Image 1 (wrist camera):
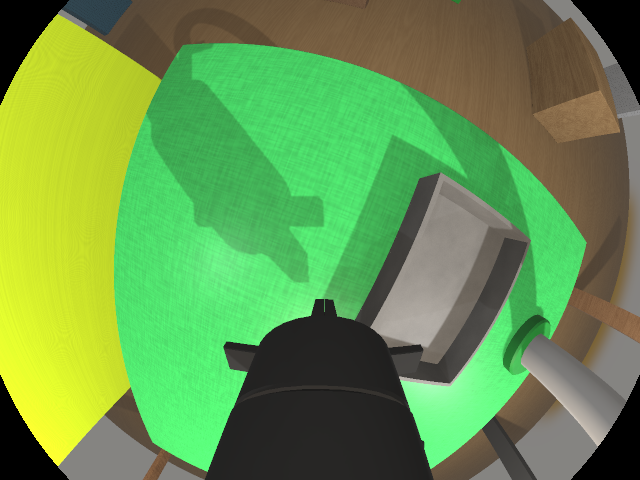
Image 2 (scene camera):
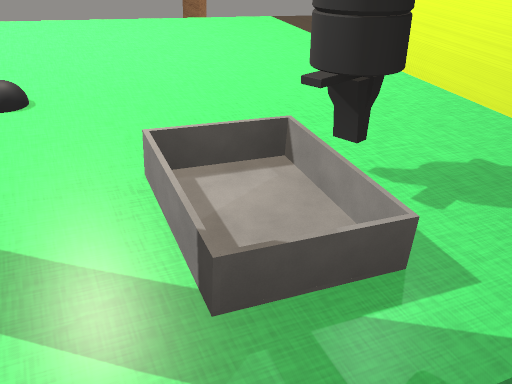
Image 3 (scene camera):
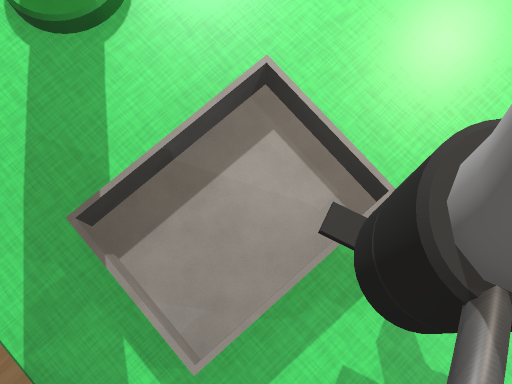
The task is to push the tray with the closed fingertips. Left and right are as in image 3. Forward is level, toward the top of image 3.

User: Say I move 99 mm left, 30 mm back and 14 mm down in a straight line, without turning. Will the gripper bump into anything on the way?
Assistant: Yes.
